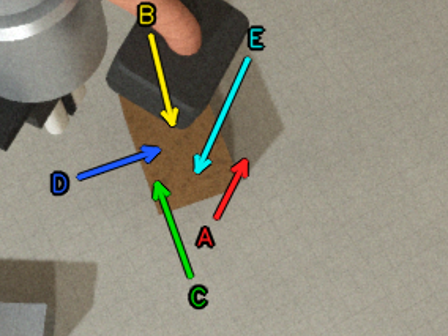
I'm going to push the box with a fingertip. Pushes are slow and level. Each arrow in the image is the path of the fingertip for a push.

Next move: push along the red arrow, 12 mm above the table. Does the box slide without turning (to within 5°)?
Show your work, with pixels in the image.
The push goes from (216, 217) to (245, 161).
In the image, it goes mostly up.
The center of mass is at (177, 142).
The push's line passes right of the center of mass.
Pushing up, right of the center of mass, turns it counterclockwise.
Answer: No.
